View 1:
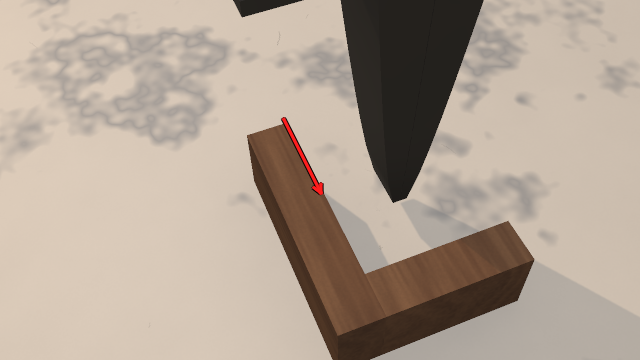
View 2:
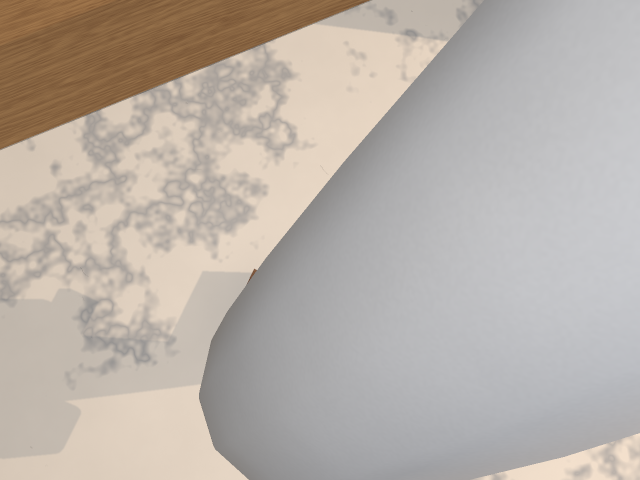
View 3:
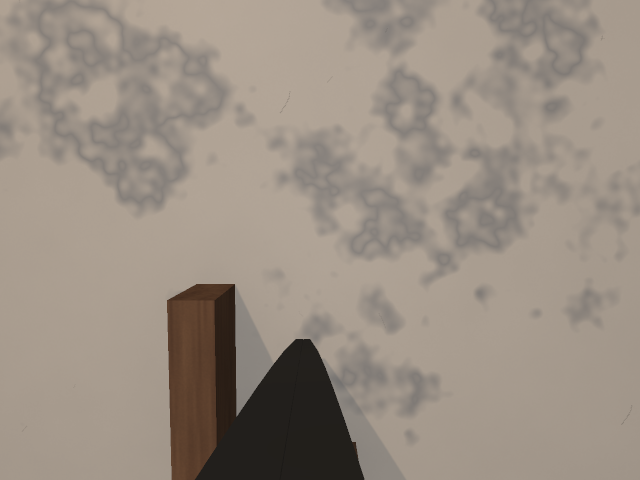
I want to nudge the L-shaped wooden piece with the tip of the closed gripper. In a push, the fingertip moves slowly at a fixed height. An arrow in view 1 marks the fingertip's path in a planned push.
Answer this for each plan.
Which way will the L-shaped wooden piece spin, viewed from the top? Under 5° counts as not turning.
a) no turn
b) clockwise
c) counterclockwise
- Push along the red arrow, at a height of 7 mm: a
